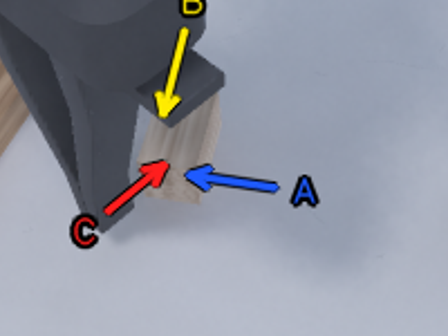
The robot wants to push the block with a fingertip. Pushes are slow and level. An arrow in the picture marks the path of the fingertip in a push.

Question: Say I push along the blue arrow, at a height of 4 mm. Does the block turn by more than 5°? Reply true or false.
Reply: true
